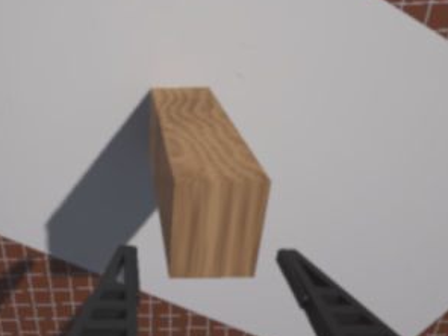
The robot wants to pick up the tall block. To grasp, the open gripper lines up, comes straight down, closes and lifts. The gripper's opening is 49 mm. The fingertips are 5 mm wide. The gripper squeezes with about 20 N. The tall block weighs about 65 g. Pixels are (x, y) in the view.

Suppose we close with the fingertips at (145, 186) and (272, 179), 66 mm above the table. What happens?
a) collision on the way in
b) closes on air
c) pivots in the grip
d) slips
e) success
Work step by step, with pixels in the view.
Way in: clear.
The fingers overlap it by 29 mm from their tips.
Width at the pads: 29 mm
Once gripped, the pads press on it head-on.
Weight: about 65 g
Center of mass: (192, 164), 2 mm horizontally from the middle of where it's gripped
The pads can hold that.
Answer: e
